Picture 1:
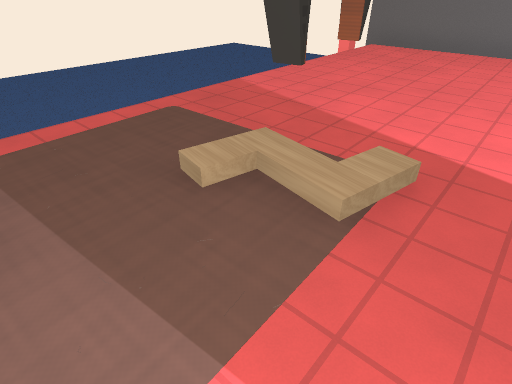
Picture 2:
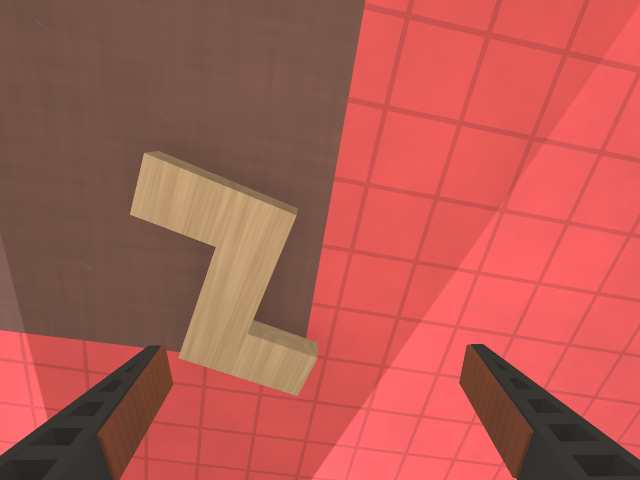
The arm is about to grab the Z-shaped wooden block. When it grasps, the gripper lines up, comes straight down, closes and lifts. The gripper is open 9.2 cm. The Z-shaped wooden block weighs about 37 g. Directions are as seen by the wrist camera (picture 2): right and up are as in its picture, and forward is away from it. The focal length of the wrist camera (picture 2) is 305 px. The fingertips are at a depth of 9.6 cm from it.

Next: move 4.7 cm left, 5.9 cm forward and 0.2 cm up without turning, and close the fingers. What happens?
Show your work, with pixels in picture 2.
Open fingertips: (136, 313) and (317, 312)
Their height above the table: 0.8 cm
Way in: clear.
The fingers overlap it by 0.4 cm from their tips.
Width at the pads: 3.6 cm
Once gripped, the pads press on it about 10° from head-on.
Weight: about 37 g
Center of mass: (235, 286), 1.5 cm horizontally from the middle of where it's gripped
The pads can hold that.
Answer: It's held firmly, and lifts cleanly.

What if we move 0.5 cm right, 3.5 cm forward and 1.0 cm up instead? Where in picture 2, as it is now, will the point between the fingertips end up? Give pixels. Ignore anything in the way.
(328, 308)

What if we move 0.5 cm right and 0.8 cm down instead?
(333, 388)
